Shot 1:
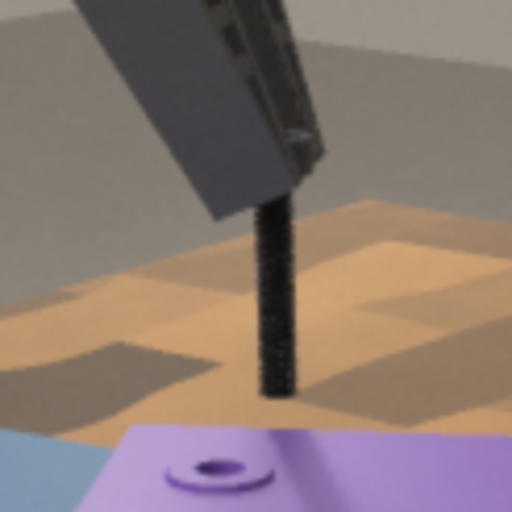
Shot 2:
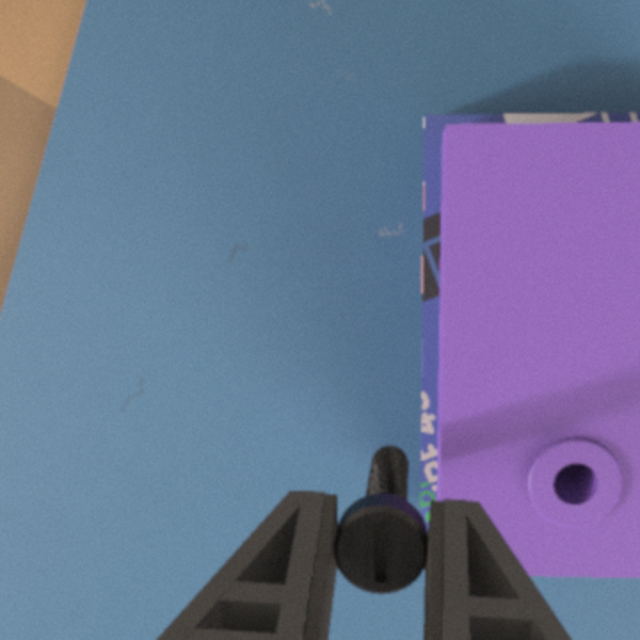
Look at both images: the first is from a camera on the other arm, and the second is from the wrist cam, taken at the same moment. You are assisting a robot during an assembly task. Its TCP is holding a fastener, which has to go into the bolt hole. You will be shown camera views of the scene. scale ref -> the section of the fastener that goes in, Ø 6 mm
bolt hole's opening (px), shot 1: [219, 468]
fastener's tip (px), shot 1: [278, 394]
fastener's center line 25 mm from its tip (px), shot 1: [273, 218]
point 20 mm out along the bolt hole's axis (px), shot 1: [214, 320]
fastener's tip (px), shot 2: [390, 462]
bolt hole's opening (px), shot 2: [575, 484]
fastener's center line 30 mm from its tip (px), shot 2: [382, 532]
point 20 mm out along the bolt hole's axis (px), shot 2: [599, 530]
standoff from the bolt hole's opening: 1.5 mm
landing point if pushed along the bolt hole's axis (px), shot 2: [390, 459]
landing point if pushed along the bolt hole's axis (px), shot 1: [278, 404]

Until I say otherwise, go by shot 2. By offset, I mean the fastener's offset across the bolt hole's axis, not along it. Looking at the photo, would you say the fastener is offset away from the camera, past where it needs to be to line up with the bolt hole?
No

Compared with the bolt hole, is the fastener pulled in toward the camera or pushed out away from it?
Pulled in

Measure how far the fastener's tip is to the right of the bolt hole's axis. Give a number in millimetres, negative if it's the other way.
-27.6
